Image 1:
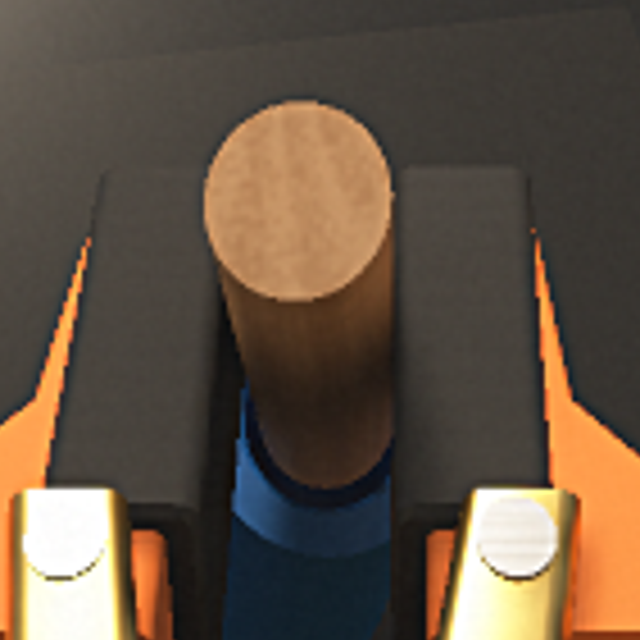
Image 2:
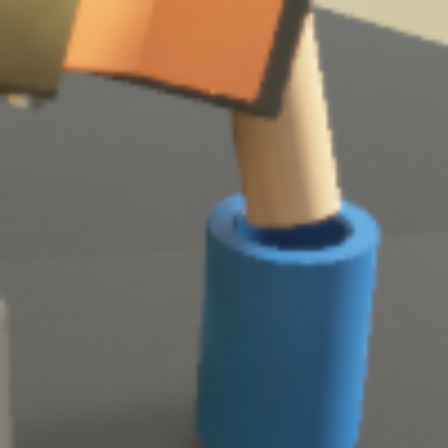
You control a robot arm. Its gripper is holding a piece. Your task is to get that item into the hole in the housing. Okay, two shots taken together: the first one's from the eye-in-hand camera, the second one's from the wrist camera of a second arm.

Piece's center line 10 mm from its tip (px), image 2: (280, 130)
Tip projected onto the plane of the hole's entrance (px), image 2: (292, 225)
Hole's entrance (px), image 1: (325, 416)
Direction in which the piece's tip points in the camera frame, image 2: [0.16, 0.95, 0.28]
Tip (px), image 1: (327, 408)
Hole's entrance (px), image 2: (292, 225)
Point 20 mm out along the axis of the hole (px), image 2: (305, 66)
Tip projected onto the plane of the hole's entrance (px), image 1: (324, 417)
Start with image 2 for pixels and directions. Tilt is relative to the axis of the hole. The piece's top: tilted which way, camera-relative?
Away from the camera.
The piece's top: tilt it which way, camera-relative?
Toward the camera.
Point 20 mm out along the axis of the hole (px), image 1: (364, 294)
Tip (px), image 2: (293, 212)
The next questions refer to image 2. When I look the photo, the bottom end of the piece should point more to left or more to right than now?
left
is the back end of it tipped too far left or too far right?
left
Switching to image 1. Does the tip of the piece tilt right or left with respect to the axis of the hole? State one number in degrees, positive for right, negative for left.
+6
